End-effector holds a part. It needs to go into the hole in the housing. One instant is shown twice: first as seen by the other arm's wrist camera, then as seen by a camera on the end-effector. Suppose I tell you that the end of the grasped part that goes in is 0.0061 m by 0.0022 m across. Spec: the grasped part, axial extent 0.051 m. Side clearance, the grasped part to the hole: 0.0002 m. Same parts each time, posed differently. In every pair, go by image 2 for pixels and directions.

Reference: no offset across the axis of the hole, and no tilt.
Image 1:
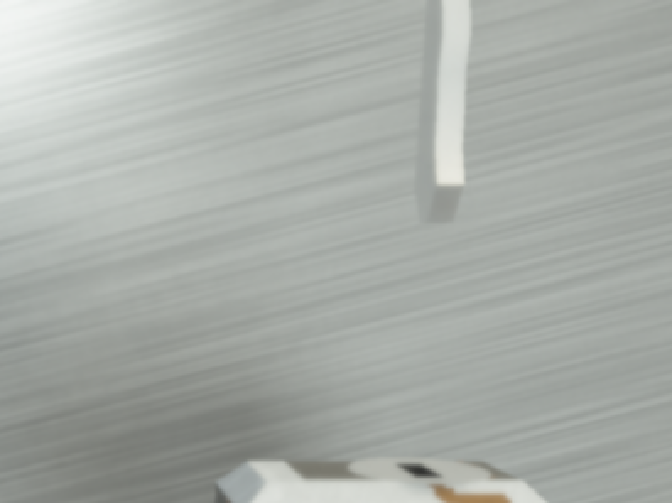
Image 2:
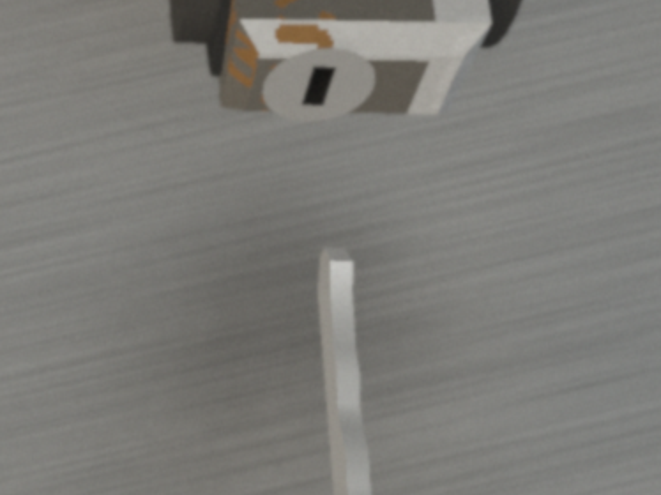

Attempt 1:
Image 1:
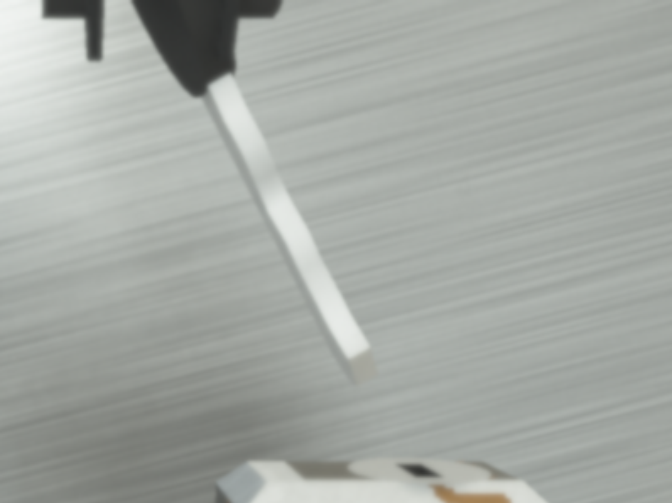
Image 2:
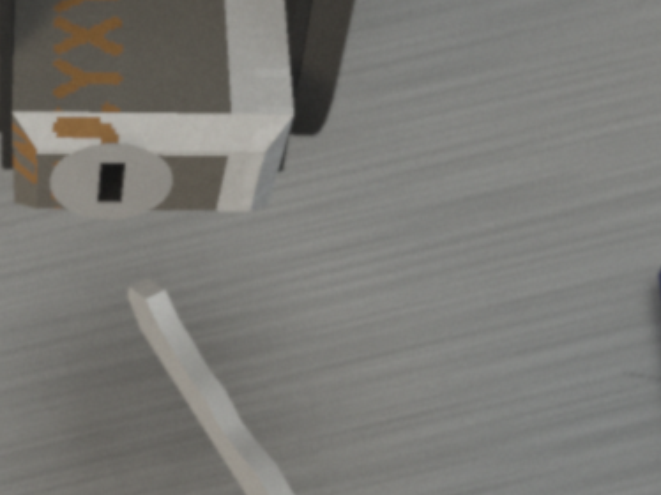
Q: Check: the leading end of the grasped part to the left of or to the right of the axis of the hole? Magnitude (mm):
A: 3 mm right
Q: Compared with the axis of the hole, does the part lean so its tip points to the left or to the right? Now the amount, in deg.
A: 29 degrees left
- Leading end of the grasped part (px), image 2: (137, 286)

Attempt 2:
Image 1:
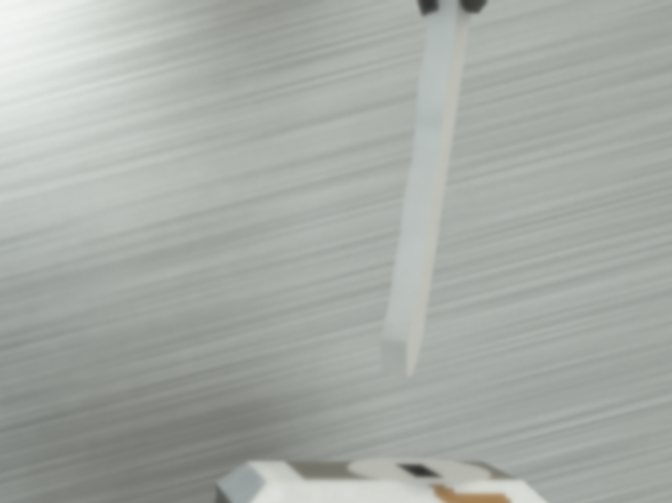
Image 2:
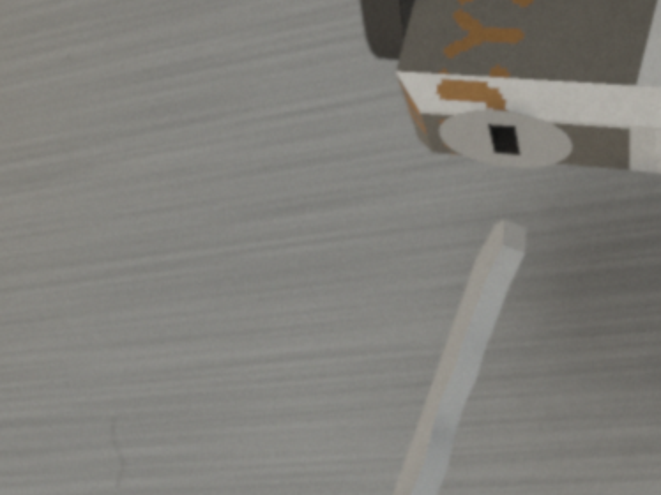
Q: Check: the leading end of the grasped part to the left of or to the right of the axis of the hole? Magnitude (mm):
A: 2 mm right
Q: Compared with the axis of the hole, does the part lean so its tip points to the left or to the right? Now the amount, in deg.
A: 5 degrees right
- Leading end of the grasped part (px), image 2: (510, 225)
